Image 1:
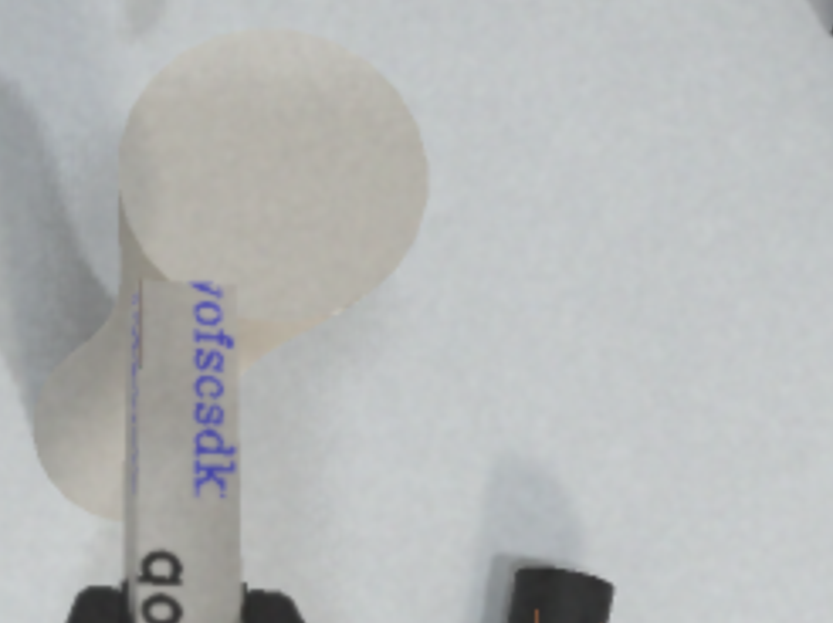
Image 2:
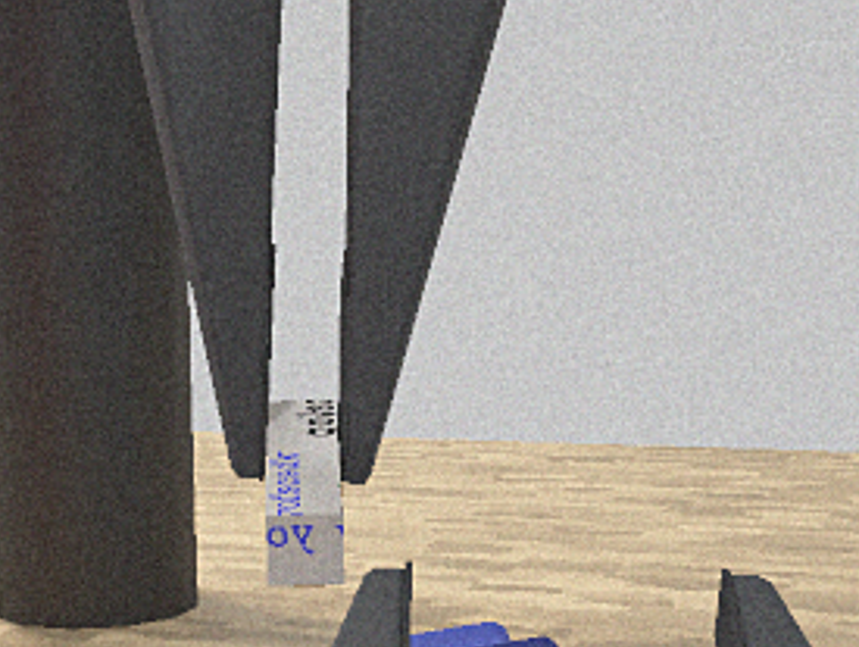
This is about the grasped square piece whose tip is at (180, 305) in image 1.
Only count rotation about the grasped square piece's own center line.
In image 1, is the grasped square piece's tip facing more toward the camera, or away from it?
Away
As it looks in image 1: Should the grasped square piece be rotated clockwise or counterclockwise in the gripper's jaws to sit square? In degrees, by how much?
Counterclockwise, 5°
